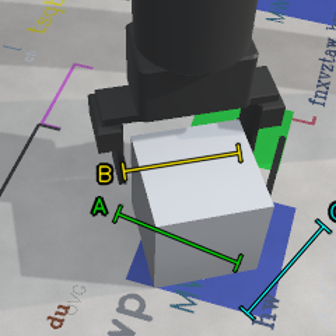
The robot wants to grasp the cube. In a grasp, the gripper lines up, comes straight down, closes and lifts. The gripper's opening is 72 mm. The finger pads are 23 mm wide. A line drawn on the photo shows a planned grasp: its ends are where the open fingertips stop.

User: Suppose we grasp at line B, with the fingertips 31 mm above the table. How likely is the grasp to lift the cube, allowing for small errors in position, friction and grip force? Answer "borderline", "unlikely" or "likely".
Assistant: likely
